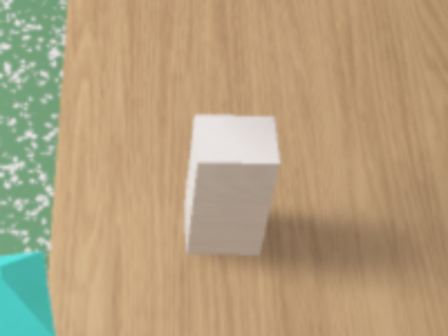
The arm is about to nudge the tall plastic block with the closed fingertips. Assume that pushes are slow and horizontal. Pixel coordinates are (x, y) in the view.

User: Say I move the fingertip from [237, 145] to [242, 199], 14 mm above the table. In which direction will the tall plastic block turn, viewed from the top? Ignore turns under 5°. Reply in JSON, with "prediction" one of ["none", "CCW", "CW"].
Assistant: {"prediction": "CW"}
